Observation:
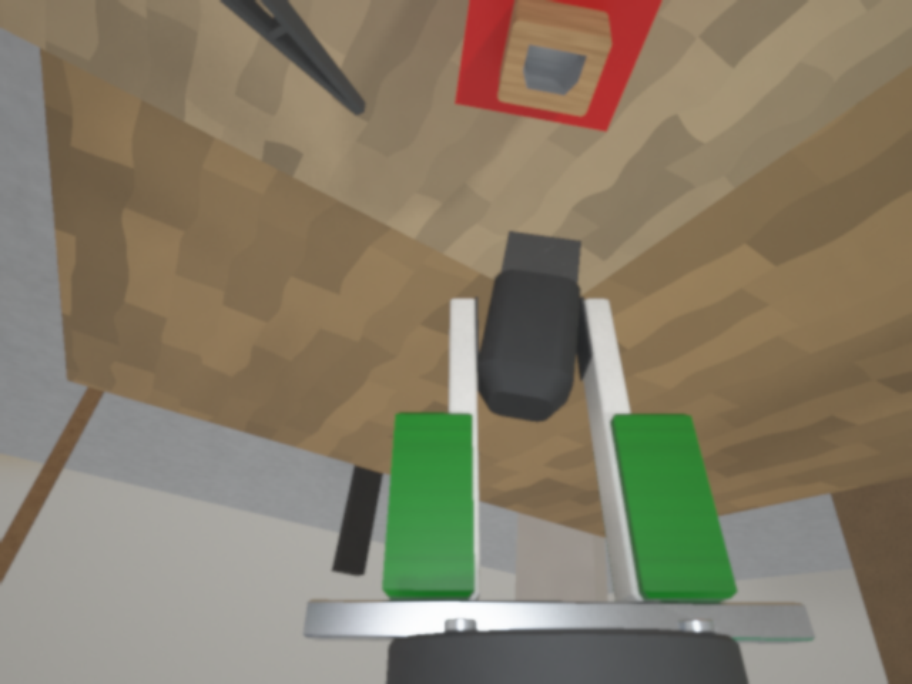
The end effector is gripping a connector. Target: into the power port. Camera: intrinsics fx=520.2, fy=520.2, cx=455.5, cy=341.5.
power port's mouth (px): (551, 71)
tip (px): (541, 254)
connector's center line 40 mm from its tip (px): (523, 375)
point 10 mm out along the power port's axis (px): (551, 87)
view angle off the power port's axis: 29°
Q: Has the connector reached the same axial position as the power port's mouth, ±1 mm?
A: no
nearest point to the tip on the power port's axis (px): (552, 229)
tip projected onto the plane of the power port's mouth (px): (543, 97)
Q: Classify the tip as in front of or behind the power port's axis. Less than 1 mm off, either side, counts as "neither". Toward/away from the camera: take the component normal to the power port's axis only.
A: behind
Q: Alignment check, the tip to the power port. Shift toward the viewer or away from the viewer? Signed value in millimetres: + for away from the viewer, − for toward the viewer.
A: -9.0
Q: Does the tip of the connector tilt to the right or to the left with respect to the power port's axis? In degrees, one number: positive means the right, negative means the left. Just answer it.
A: 5
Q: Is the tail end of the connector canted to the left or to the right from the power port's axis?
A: left
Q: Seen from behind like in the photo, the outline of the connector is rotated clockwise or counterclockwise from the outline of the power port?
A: counterclockwise
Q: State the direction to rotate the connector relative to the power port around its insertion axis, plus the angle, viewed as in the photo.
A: clockwise, 8°
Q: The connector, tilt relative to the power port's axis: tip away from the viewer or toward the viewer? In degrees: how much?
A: away, 2°
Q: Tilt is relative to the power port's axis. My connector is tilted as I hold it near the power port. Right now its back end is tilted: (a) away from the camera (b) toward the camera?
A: b
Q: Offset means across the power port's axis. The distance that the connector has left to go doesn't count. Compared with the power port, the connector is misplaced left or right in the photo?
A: Left
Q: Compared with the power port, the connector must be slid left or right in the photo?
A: Right
